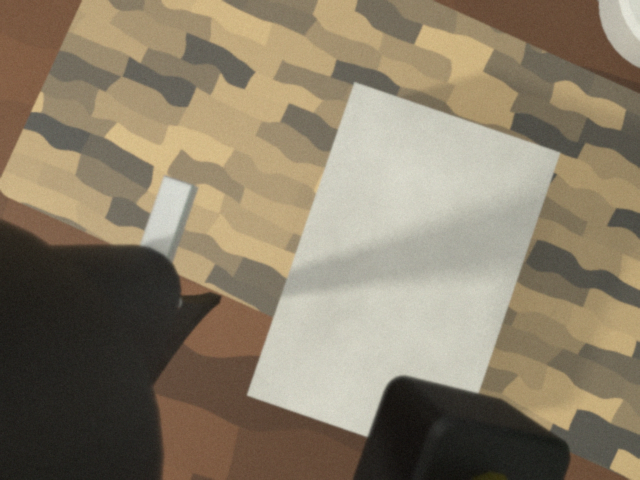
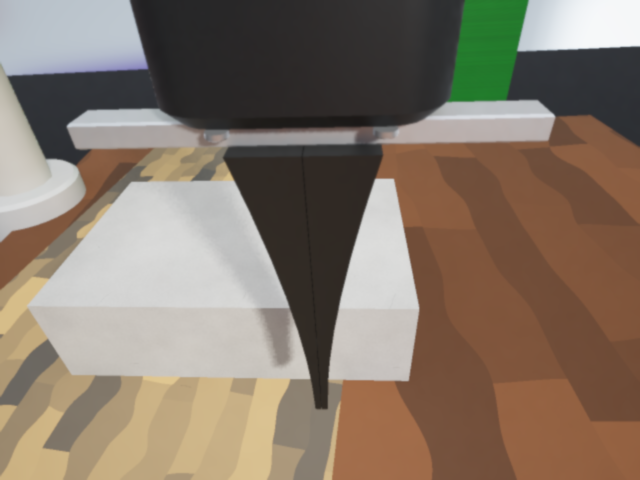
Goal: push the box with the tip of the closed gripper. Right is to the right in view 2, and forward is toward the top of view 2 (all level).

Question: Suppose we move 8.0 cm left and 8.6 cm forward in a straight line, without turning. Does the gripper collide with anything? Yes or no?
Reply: Yes
